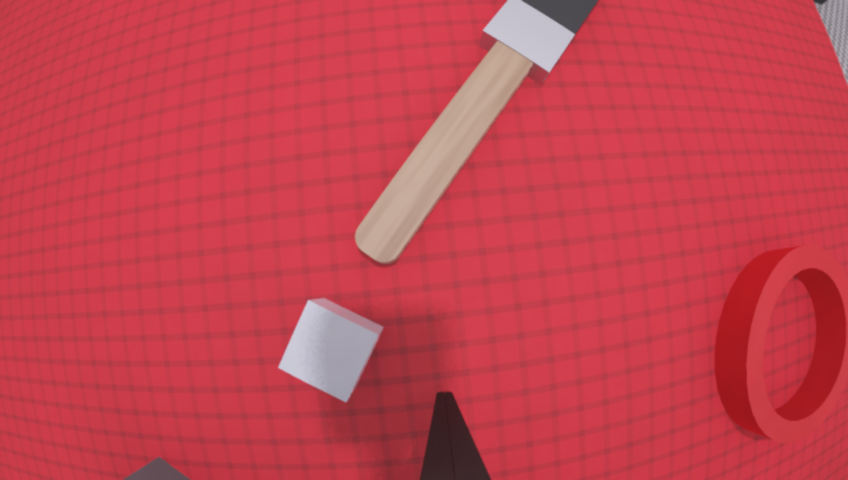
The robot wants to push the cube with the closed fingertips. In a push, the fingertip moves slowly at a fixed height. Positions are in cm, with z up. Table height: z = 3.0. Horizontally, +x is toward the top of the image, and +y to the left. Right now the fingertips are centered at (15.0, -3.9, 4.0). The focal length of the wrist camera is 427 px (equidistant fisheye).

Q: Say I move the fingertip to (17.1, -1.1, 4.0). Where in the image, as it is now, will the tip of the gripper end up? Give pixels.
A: (369, 338)

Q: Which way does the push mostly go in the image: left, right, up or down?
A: left

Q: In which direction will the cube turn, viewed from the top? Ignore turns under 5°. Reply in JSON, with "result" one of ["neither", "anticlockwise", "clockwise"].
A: {"result": "anticlockwise"}

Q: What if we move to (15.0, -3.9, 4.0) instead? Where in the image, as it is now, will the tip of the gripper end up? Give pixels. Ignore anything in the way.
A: (444, 393)

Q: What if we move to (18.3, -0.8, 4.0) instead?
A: (362, 308)
